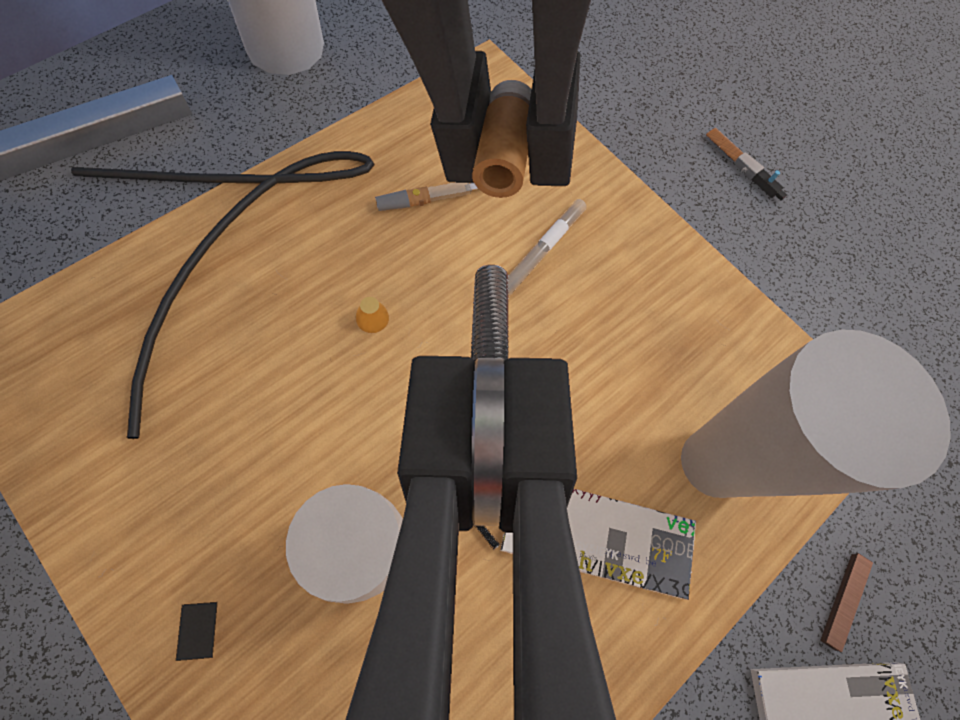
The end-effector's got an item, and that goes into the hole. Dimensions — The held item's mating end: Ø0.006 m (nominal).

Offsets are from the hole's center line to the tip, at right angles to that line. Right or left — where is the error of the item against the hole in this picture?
Right

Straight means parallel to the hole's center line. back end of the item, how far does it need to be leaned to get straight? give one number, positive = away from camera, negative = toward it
+11°

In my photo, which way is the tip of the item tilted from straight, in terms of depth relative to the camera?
Away from the camera

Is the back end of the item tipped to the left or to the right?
right

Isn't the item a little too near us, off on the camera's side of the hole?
Yes

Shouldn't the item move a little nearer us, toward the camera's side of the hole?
No
